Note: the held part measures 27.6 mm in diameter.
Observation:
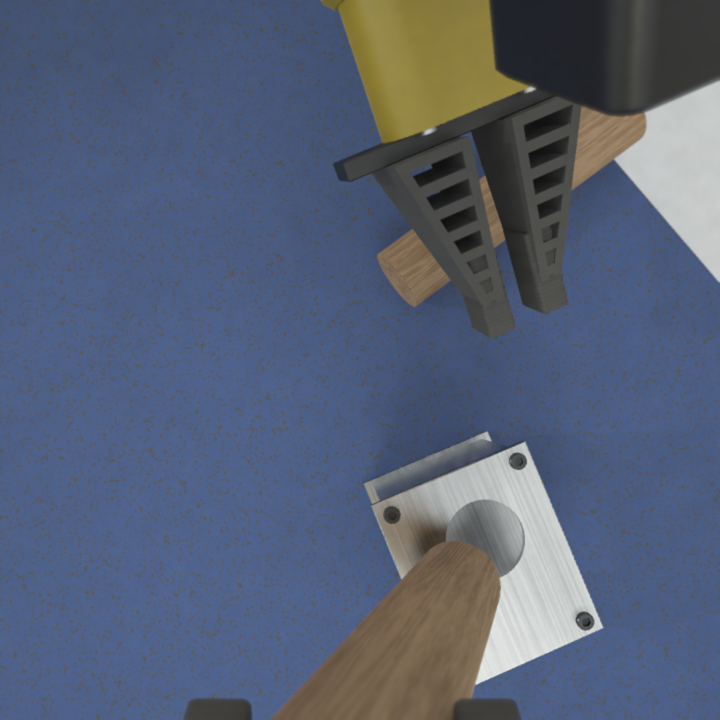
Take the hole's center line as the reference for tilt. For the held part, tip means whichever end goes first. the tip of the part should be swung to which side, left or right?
left

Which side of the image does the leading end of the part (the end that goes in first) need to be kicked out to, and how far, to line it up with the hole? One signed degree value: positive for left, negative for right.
20.2°

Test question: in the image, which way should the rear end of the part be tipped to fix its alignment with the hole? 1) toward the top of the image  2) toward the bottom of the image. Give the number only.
2

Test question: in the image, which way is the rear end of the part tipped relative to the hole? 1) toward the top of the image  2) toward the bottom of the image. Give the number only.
1

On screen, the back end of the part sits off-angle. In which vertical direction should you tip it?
Down

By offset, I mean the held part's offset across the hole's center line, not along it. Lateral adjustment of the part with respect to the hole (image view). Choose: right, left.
Right

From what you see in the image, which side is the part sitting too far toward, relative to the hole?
The left

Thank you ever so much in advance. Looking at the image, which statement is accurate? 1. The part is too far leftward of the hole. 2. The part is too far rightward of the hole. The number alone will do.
1

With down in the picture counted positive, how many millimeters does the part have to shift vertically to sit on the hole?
-10.6 mm

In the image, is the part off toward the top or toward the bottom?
Bottom
